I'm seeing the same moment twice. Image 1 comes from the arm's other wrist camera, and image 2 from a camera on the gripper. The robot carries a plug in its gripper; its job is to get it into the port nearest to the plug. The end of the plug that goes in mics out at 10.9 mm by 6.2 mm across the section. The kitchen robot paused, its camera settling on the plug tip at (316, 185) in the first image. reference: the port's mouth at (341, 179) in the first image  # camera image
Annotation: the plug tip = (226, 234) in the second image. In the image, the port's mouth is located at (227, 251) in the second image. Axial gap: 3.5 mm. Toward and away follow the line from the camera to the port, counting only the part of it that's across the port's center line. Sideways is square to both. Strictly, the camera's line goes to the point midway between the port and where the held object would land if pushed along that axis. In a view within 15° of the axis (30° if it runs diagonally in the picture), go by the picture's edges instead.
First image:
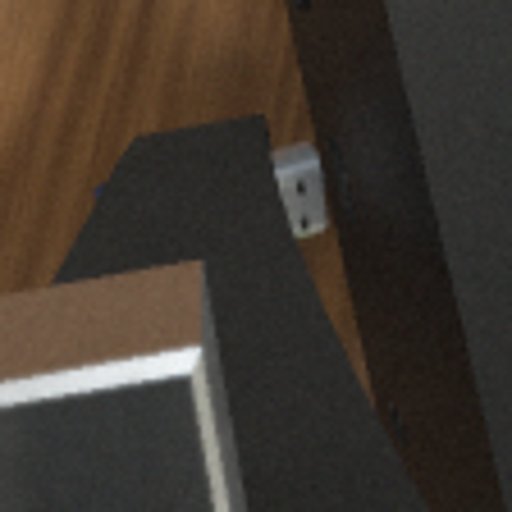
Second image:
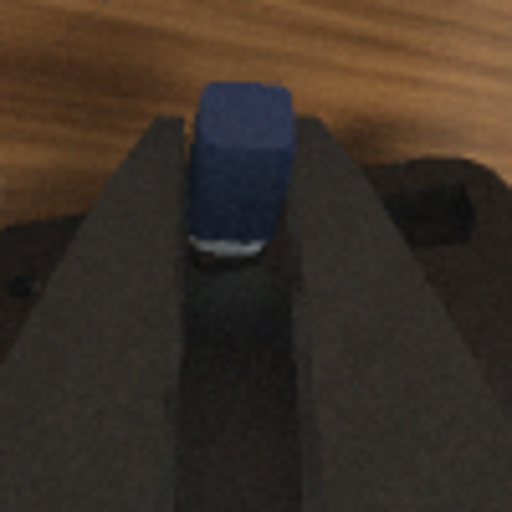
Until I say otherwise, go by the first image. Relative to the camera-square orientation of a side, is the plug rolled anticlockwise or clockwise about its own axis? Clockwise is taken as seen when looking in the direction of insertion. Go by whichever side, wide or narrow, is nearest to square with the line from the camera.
clockwise
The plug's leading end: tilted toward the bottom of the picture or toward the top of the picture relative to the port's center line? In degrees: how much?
down, 3°
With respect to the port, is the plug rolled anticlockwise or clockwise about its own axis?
clockwise
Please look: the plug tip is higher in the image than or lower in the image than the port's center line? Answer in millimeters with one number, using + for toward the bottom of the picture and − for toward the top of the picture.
-0.4
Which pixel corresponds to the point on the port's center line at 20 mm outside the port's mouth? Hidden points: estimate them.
(203, 231)
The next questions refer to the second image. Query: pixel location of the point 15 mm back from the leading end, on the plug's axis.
(236, 177)
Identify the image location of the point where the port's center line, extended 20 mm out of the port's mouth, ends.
(226, 172)
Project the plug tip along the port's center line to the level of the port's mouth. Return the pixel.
(226, 247)
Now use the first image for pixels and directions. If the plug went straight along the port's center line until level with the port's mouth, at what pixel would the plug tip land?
(339, 176)
